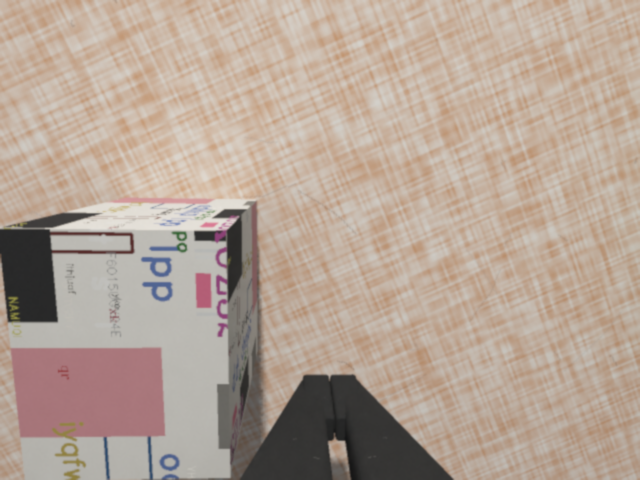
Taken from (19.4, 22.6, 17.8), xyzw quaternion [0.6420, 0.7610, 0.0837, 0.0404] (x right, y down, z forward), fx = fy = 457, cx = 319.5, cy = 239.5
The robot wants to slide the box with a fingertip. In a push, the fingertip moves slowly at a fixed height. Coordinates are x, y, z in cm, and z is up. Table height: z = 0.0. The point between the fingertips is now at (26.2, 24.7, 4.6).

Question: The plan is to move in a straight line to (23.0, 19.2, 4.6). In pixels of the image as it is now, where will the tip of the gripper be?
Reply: (161, 257)

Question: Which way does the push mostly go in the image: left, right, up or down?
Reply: left

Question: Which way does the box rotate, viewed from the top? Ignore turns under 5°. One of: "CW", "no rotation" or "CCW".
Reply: CCW
